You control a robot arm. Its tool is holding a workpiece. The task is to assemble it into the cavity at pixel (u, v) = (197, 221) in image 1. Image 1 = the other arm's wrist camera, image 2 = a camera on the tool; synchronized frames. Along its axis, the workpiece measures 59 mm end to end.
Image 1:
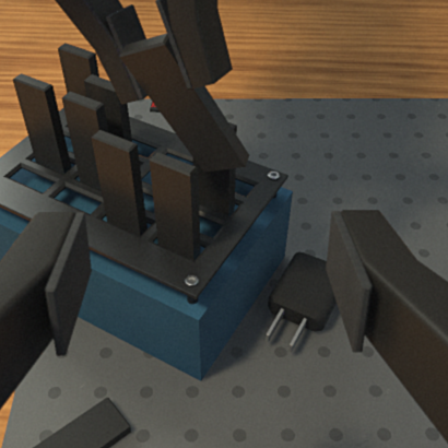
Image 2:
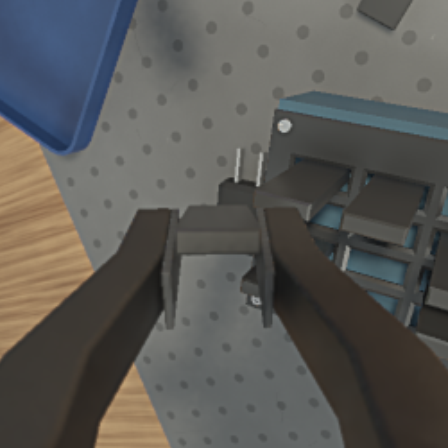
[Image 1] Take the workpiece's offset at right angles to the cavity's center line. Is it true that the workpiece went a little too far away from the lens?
No
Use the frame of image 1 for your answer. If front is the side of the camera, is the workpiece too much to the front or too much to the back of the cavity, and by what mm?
Too much to the front, 18 mm.
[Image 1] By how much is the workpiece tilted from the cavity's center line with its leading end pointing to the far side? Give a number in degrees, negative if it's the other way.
+1
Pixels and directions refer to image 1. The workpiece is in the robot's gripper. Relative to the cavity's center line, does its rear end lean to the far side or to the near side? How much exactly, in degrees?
1 degree to the near side
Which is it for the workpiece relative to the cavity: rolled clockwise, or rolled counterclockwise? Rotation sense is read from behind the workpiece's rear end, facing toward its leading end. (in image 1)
counterclockwise
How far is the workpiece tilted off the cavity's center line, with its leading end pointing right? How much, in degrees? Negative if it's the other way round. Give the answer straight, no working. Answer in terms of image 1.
+28
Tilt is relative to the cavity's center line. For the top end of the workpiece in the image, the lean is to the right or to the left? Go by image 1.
left
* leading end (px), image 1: (227, 165)
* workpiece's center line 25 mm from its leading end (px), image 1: (195, 118)
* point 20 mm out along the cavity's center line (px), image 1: (196, 189)
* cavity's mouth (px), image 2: (312, 213)
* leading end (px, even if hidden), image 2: (217, 214)
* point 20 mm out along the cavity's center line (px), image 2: (297, 227)
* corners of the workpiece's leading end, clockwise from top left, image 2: (191, 207), (244, 207), (244, 220), (191, 221)
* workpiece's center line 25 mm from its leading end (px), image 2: (217, 223)
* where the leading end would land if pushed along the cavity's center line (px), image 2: (269, 182)
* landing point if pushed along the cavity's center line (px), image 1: (225, 248)
